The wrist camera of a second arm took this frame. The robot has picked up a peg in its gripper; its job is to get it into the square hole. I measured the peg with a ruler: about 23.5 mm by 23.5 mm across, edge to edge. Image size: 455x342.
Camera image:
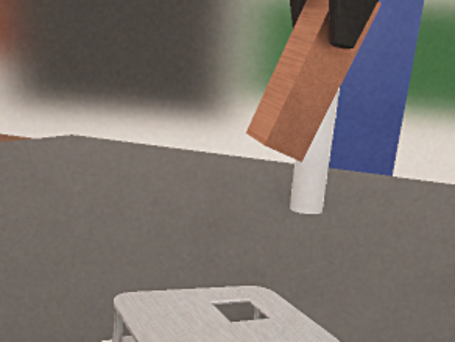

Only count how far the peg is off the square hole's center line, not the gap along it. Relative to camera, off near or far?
Far

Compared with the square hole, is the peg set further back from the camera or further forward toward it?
Further back

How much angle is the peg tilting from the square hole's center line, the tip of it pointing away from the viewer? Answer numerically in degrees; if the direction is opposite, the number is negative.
0

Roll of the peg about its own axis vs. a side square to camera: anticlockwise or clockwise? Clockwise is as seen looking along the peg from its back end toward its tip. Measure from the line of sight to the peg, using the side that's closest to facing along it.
anticlockwise

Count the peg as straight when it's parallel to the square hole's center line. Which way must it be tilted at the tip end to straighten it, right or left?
right

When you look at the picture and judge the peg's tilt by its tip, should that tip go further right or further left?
The tip should go further right.
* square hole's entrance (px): [240, 309]
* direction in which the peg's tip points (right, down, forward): [-0.43, 0.86, 0.27]
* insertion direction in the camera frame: [-0.16, 0.95, 0.27]
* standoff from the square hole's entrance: 87.6 mm
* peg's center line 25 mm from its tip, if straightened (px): [282, 96]
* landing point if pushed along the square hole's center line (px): [246, 305]
